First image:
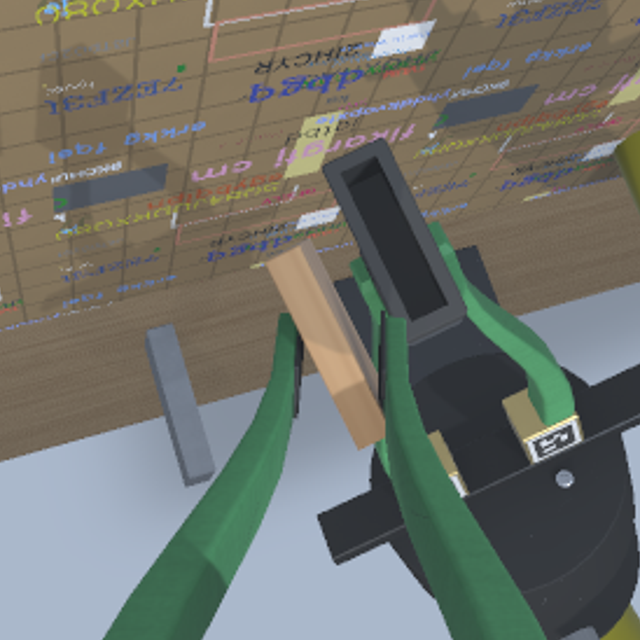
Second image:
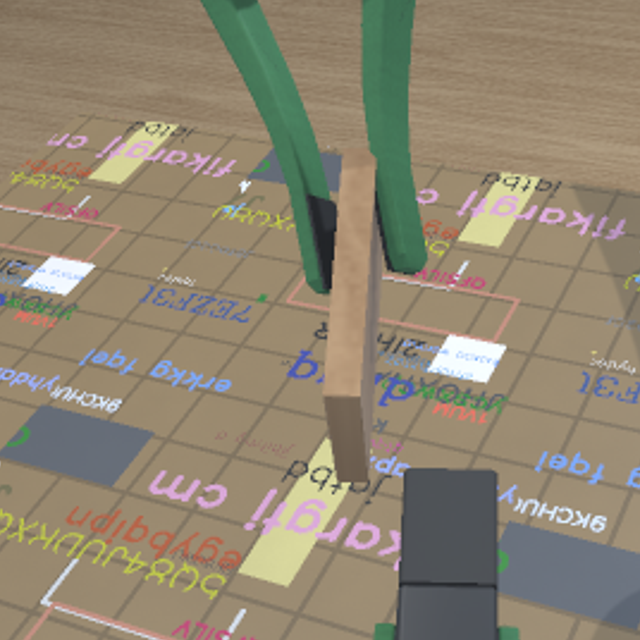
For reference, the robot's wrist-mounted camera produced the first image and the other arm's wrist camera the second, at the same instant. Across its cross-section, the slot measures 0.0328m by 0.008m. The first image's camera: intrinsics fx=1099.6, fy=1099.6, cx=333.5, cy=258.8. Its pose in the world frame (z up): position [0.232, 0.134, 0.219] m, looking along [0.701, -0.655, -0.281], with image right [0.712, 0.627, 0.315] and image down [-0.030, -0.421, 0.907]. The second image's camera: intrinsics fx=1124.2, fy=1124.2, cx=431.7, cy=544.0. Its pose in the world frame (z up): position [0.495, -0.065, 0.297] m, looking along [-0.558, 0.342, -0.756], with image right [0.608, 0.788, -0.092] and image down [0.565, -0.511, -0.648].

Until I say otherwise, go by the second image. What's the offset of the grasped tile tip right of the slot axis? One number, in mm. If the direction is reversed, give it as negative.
-17.4
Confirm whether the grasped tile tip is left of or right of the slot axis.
Left
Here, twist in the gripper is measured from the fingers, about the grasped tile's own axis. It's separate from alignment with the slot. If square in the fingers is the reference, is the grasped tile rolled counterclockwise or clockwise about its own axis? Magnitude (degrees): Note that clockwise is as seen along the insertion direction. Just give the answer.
Counterclockwise, 28.7 degrees
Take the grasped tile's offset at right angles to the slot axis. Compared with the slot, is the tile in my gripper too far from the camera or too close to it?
It's too close to the camera.
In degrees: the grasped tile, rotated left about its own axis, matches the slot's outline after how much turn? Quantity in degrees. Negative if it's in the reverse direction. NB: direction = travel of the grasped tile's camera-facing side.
+0.8
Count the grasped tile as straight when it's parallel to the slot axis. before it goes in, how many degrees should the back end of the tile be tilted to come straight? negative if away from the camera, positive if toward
-9.3°
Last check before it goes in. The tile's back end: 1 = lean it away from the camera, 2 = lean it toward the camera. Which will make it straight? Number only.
1
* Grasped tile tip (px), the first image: (332, 317)
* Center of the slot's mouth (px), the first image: (393, 238)
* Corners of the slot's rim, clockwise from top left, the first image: (340, 172), (376, 155), (448, 304), (411, 322)
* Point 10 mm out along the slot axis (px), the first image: (392, 231)
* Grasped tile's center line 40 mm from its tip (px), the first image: (329, 342)
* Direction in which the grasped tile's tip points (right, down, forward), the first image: [0.01, -0.04, 1.00]
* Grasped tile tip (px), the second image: (347, 443)
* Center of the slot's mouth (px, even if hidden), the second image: (449, 535)
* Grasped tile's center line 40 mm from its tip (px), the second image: (362, 239)
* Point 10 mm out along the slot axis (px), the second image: (450, 485)
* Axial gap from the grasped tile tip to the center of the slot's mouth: 11.0 mm
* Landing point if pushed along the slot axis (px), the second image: (342, 499)
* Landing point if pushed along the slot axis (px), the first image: (337, 320)
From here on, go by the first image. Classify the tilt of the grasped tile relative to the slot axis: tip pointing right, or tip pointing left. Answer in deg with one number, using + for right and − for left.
-4.3
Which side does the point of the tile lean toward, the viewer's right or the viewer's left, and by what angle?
The viewer's left, 4.3°
